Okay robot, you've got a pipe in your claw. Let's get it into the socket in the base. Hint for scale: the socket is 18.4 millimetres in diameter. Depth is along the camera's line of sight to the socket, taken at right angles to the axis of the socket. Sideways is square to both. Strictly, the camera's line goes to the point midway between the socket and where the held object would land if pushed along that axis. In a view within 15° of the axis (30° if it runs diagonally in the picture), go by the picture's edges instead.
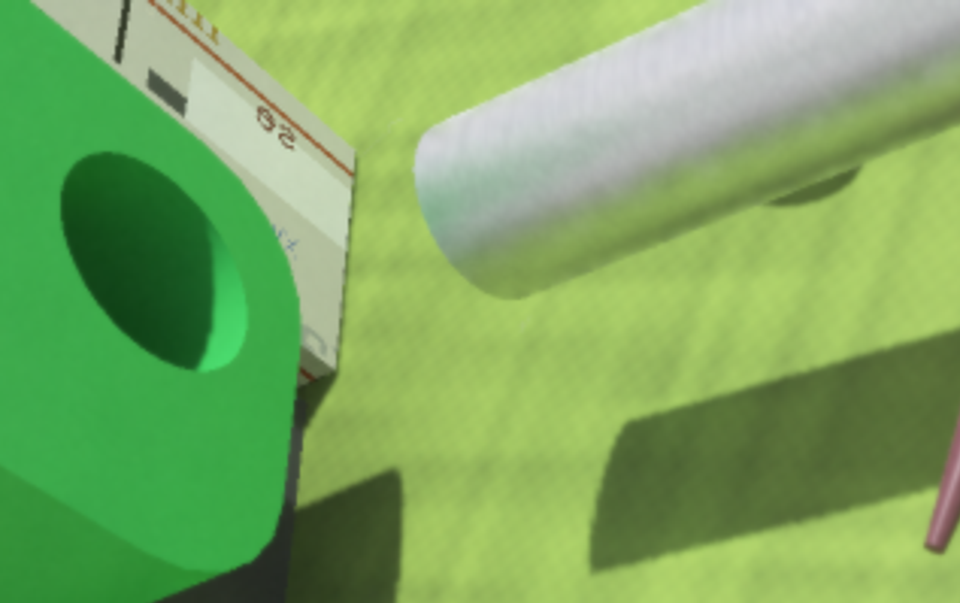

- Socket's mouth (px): [157, 262]
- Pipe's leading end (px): [483, 211]
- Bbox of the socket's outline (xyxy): [60, 152, 246, 370]
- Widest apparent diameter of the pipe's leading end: 195 px
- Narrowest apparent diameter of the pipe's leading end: 109 px
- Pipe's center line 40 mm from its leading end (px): [886, 40]
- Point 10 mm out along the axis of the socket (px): [249, 217]
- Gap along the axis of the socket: 26.2 mm
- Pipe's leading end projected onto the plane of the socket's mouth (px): [242, 324]
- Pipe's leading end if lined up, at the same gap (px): [404, 141]
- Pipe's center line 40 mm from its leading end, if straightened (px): [902, 15]
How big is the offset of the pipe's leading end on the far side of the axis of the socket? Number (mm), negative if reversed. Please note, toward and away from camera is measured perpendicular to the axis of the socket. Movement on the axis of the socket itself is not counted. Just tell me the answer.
5.2
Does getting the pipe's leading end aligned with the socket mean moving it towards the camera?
Yes
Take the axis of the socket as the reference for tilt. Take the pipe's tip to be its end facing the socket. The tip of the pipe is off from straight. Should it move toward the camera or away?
toward
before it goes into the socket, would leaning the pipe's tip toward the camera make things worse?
no
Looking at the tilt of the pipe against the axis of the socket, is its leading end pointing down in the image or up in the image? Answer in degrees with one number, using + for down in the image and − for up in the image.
-1
